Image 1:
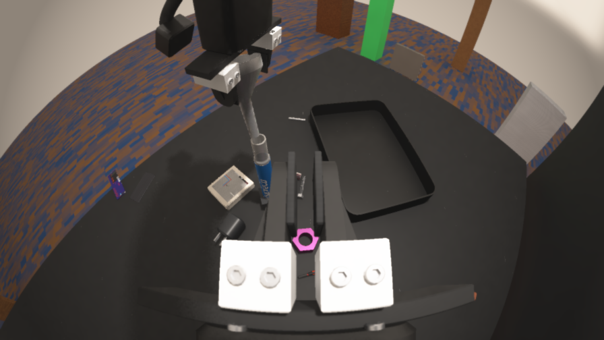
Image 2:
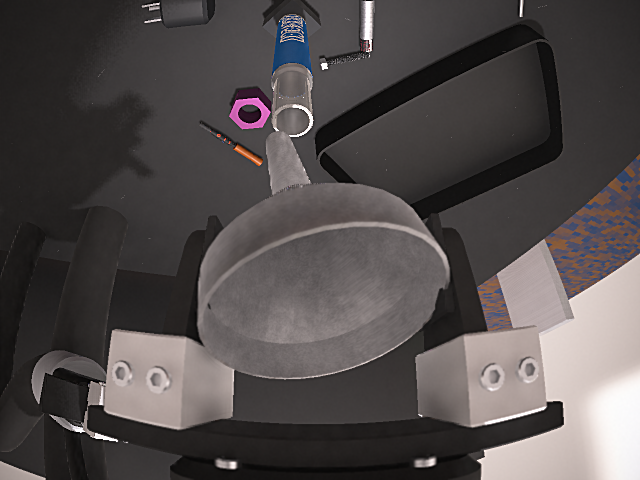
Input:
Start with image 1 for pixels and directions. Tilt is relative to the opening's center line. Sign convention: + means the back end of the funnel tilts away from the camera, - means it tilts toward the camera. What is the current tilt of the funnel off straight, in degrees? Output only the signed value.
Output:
+16
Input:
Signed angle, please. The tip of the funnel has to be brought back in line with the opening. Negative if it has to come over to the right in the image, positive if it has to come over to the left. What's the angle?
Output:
5°
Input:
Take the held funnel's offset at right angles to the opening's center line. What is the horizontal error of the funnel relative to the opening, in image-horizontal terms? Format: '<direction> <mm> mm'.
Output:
left 2.6 mm
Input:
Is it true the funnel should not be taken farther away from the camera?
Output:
No
